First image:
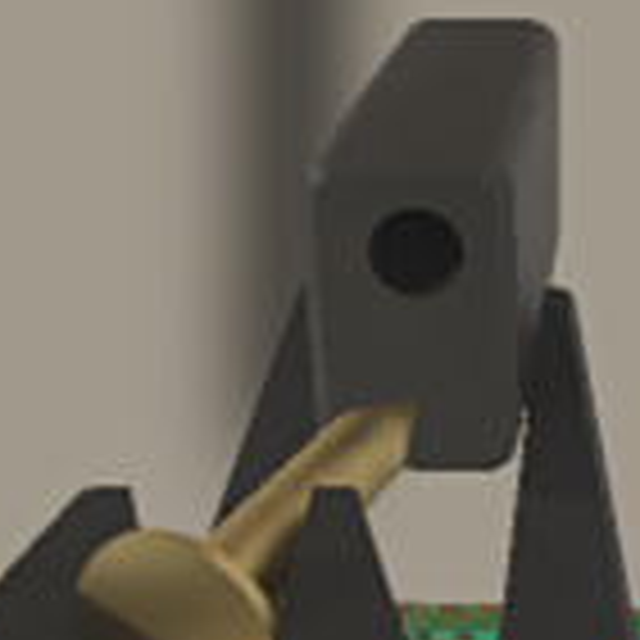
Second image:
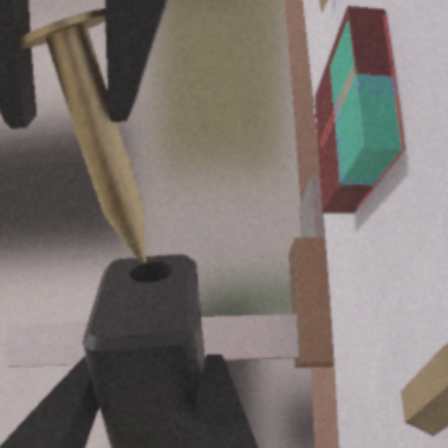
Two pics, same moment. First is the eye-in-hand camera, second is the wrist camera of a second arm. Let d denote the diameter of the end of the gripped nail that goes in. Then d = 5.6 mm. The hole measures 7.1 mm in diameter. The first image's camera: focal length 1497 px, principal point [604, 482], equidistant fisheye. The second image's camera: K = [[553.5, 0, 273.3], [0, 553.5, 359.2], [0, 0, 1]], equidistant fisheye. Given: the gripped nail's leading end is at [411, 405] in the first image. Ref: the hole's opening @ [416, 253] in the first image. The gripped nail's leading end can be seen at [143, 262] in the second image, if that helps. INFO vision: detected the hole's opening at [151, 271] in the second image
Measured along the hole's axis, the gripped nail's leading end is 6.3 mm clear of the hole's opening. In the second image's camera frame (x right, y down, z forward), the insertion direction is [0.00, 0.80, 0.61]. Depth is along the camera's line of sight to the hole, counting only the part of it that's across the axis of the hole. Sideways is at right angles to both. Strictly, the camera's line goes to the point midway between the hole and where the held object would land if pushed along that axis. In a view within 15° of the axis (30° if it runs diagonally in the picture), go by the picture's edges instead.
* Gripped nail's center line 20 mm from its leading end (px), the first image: [289, 525]
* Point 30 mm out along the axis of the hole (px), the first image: [330, 457]
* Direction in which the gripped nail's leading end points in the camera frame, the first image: [0.26, -0.40, 0.88]
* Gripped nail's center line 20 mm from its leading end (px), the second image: [96, 127]
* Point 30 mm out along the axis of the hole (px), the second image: [130, 84]
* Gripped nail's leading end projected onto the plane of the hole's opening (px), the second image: [148, 300]
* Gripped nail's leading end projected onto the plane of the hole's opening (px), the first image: [424, 366]
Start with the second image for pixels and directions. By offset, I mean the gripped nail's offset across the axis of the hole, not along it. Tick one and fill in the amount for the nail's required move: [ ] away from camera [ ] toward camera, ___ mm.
Away from camera, 9.1 mm
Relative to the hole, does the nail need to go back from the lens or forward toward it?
Back from the lens, 9.1 mm.
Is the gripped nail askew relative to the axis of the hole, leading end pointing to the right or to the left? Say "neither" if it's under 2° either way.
Right
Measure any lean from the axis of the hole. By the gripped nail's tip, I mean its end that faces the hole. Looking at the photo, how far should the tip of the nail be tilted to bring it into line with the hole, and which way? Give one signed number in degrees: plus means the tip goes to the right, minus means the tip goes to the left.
-11°
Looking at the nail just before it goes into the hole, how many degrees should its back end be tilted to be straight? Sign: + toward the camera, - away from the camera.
+7°
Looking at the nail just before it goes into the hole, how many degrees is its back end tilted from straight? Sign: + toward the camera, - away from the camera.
-7°
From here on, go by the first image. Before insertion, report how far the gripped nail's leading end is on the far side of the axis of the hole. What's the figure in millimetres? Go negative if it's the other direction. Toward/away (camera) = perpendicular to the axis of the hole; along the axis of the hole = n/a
8.4
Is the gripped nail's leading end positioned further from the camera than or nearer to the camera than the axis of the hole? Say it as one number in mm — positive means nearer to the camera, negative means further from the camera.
-8.4
